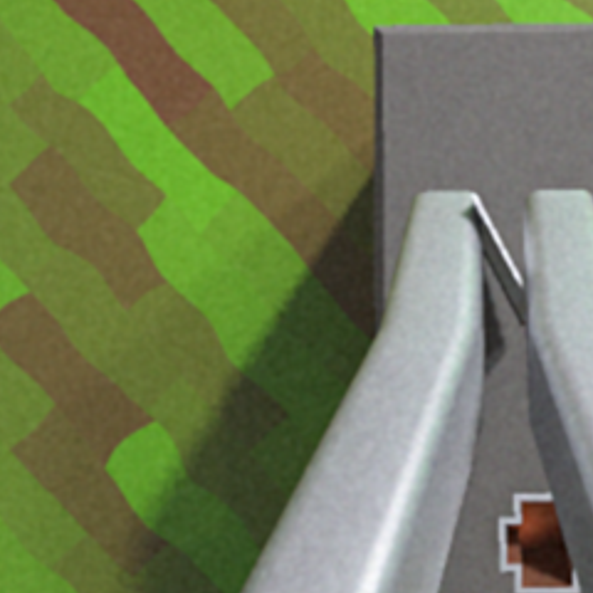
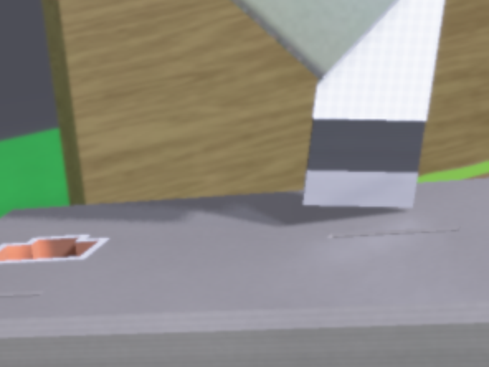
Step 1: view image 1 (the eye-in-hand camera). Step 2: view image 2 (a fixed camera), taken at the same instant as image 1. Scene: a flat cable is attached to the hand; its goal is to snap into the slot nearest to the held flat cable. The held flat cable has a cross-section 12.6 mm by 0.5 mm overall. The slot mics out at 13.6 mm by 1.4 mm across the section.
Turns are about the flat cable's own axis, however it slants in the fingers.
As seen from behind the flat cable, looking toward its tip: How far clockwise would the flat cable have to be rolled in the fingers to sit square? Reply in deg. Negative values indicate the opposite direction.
27
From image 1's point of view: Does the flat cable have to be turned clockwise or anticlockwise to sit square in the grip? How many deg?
Clockwise, 27°
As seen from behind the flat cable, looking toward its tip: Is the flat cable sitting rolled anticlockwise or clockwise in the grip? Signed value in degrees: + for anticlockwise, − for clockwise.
27
